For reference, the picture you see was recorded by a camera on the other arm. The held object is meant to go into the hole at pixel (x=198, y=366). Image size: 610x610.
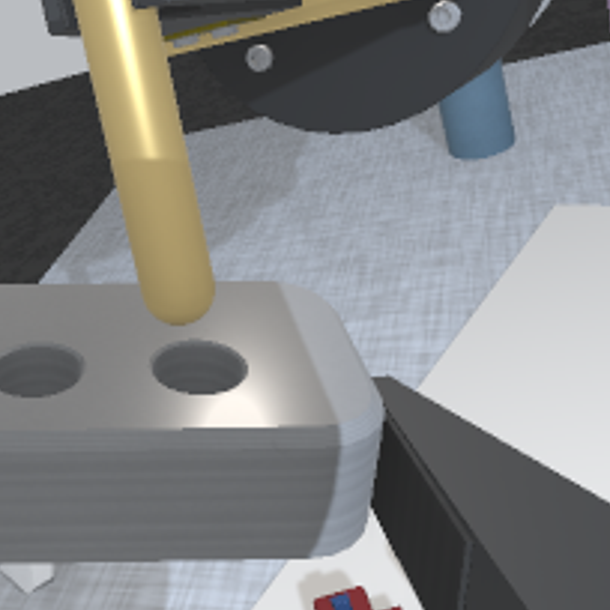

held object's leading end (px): (185, 322)
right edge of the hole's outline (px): (244, 368)
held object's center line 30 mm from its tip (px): (128, 65)
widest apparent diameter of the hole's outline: 92 px
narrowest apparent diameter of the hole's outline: 51 px
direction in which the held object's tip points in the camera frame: [0.23, 0.96, 0.19]
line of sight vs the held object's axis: 72.8°
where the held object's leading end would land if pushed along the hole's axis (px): (185, 336)
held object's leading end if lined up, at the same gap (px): (198, 351)
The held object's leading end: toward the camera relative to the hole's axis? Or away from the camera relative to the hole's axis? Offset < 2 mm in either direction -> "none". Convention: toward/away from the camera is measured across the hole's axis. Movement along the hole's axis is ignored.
away
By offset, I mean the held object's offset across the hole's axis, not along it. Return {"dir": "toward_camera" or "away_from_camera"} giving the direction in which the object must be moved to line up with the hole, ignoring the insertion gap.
{"dir": "toward_camera"}
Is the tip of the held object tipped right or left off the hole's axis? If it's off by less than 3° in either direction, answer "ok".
right
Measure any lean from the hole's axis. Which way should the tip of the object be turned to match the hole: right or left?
Left
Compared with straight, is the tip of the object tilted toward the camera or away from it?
The tip is tilted 12.5° toward the camera.
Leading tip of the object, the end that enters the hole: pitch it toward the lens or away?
Away
